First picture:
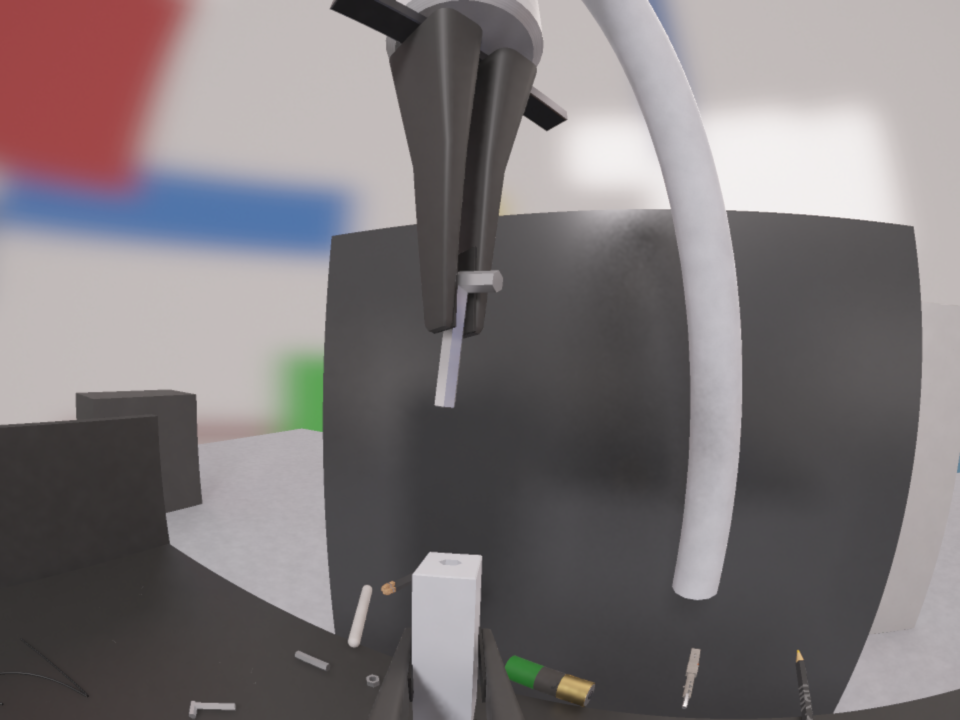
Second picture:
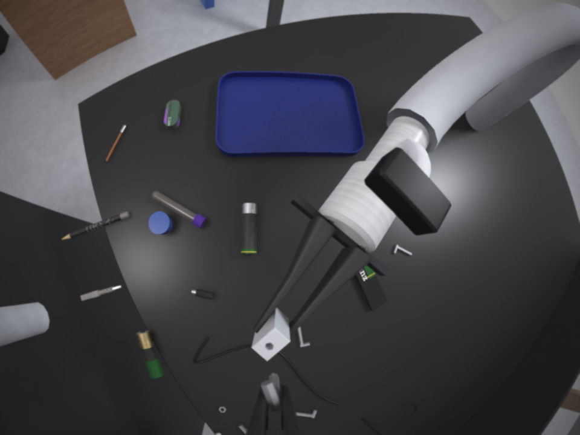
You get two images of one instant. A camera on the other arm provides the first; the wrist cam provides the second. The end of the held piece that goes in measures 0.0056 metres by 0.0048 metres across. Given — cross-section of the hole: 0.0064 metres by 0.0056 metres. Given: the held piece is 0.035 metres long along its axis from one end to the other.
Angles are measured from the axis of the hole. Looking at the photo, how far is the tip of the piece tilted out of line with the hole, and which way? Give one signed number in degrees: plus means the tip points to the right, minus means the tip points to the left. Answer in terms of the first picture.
-4°
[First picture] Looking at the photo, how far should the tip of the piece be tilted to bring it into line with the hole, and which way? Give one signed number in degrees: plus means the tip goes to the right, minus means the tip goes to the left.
4°
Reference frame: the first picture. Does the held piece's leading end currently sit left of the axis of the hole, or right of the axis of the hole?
left
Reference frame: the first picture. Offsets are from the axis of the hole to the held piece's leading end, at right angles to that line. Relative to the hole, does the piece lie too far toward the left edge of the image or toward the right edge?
It lies too far toward the left edge.
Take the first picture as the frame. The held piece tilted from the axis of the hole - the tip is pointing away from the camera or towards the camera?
away
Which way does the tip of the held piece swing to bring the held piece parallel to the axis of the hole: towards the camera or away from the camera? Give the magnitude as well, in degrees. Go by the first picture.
9° towards
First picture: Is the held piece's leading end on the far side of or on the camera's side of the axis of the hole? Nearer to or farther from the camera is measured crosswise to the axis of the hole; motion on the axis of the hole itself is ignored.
camera's side
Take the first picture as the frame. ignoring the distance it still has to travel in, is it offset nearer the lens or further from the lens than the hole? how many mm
nearer the lens, 2.8 mm
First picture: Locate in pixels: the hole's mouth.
[450, 562]
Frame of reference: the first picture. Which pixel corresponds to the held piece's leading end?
[444, 407]
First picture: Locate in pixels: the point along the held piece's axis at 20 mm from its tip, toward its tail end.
[453, 329]
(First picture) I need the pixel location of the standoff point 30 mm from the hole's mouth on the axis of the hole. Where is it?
[453, 450]
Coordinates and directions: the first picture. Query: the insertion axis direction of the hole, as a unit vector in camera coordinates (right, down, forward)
[-0.03, 0.98, -0.19]
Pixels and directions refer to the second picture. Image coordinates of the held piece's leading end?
[273, 377]
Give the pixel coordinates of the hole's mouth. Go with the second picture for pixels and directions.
[269, 346]
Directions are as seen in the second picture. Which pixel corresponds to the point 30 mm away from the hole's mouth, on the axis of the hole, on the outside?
[267, 367]
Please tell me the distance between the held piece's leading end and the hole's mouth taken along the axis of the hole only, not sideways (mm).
41.1
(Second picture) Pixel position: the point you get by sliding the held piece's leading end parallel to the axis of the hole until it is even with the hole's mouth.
[275, 345]
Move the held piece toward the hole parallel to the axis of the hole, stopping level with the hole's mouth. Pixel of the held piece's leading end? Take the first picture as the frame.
[439, 564]
